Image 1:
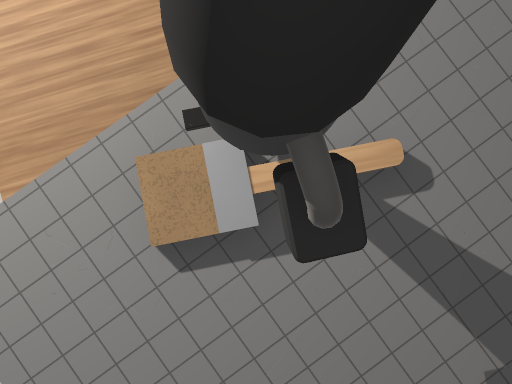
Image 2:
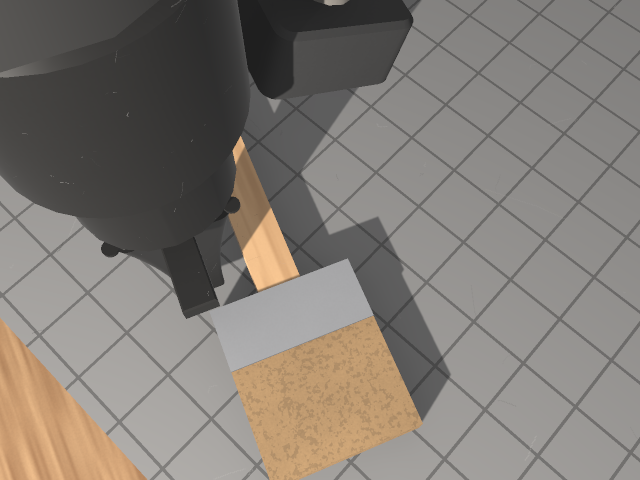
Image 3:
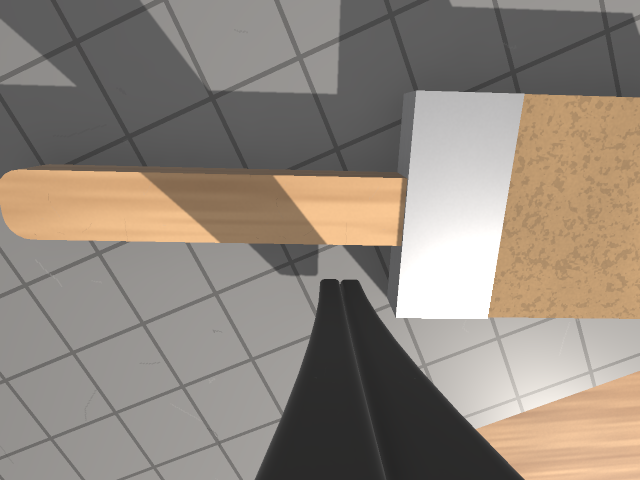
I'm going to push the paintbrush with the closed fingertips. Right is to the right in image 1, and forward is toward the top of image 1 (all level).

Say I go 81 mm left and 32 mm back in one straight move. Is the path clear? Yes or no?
No
